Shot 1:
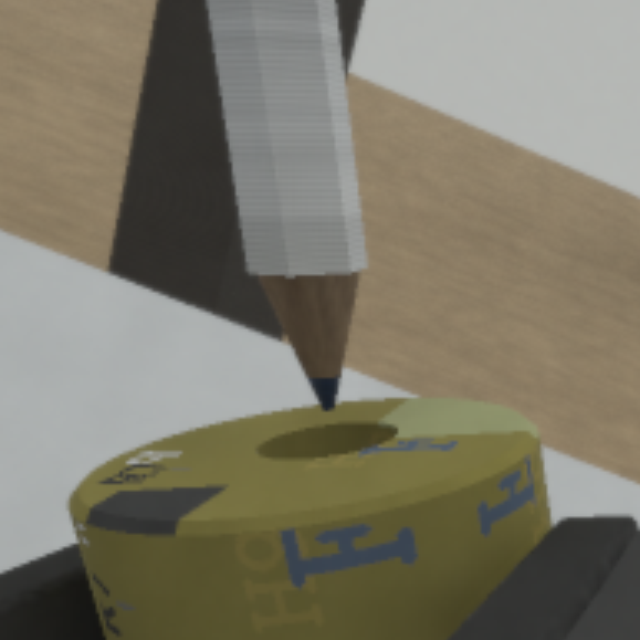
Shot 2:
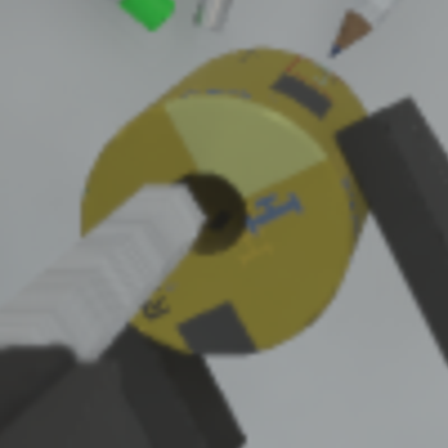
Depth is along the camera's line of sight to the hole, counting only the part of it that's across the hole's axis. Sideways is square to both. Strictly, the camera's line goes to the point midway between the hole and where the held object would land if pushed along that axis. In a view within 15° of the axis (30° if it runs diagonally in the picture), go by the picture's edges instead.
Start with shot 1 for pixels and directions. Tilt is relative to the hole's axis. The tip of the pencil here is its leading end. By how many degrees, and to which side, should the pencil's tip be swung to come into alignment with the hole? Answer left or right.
3 degrees, right
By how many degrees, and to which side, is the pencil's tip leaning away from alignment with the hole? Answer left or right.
3 degrees, left
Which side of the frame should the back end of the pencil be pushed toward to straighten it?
Left
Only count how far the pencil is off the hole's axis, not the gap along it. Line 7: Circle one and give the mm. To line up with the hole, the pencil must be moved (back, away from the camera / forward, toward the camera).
Forward, toward the camera, 3.1 mm
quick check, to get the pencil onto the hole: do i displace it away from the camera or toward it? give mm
toward the camera, 3.1 mm
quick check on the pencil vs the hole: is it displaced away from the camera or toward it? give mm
away from the camera, 3.1 mm
